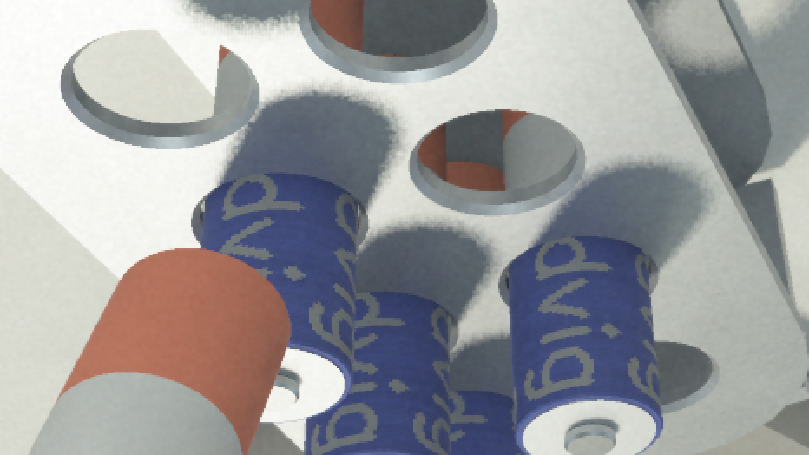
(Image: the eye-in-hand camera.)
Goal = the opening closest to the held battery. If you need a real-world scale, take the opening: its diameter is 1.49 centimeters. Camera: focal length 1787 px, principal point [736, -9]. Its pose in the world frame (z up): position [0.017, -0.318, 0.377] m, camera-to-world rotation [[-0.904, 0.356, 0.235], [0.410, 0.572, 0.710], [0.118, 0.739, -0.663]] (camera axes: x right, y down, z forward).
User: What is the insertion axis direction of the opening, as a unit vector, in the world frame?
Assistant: [0.00, 0.00, -1.00]
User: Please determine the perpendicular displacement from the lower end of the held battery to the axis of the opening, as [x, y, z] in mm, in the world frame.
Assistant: [1.9, -5.9, 0.0]
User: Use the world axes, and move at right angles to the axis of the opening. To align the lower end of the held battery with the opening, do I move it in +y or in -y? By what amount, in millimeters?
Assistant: -y, 5.9 mm
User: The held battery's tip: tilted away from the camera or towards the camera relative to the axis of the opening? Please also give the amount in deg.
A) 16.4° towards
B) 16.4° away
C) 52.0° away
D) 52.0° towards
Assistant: B
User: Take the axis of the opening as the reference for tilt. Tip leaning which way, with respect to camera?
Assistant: Away from the camera.
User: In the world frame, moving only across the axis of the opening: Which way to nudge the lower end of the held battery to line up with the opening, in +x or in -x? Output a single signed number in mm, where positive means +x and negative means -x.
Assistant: 1.9
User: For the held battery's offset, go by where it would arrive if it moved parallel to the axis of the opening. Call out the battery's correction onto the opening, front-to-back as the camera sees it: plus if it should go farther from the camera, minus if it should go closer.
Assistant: -3.2 mm
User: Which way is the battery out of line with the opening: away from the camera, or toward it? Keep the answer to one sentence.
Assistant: It is out of line away from the camera.
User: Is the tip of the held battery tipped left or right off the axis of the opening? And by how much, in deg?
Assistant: Right, 13.0°
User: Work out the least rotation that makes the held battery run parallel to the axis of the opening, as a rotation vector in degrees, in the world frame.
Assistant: [-21, 1, 0]
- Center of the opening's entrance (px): [161, 91]
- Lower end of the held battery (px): [203, 316]
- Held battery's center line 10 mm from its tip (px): [165, 401]
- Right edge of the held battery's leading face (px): [291, 333]
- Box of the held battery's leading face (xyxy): [114, 245, 291, 383]
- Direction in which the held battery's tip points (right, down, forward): [0.03, -0.48, 0.87]
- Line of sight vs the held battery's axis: 42.7°
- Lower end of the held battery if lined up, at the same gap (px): [136, 290]
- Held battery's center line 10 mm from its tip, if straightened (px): [193, 428]
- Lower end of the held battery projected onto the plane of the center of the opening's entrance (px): [221, 119]
